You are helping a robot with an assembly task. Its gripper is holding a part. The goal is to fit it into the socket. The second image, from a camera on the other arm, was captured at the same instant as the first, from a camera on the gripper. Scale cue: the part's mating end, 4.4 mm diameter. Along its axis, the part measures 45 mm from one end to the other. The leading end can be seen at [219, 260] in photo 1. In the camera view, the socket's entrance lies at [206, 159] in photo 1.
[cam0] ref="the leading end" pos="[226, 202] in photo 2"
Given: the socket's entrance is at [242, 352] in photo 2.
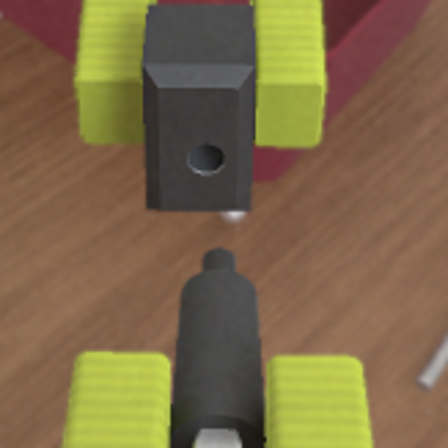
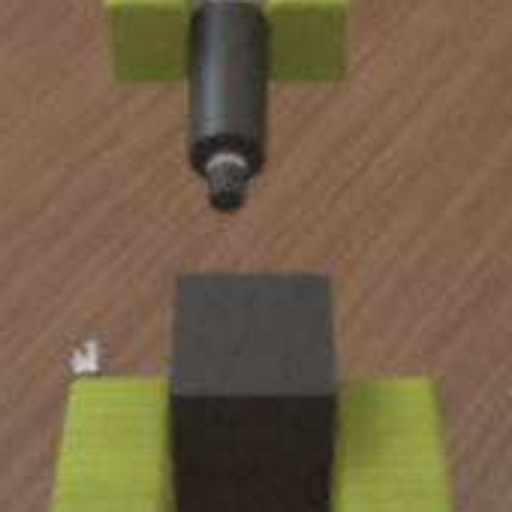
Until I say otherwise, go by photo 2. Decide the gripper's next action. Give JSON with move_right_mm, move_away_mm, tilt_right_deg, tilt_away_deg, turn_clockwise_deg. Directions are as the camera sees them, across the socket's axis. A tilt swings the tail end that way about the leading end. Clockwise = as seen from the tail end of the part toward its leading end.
{"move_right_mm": 2.0, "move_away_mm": 1.4, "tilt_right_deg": 0, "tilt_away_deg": 4, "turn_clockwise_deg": 0}
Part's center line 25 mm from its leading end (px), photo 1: [217, 420]
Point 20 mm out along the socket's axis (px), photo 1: [203, 268]
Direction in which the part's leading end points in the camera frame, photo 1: [0.02, -0.50, 0.86]
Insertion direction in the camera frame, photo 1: [0.02, -0.56, 0.83]
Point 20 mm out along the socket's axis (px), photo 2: [243, 210]
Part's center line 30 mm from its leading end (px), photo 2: [229, 22]
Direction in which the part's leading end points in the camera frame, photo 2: [0.00, 0.66, -0.75]
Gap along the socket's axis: 20.0 mm
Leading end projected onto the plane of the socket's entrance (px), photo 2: [223, 344]
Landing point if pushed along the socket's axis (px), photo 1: [220, 152]

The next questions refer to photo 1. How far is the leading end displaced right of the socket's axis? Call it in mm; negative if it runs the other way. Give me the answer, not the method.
1.9

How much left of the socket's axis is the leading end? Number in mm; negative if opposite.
-1.9
